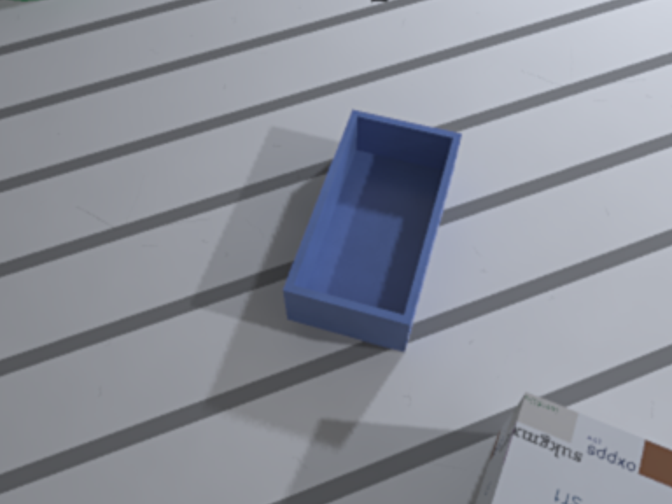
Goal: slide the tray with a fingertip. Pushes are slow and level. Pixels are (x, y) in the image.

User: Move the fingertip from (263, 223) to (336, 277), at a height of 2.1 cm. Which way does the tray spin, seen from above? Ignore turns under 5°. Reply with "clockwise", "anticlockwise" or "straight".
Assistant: anticlockwise
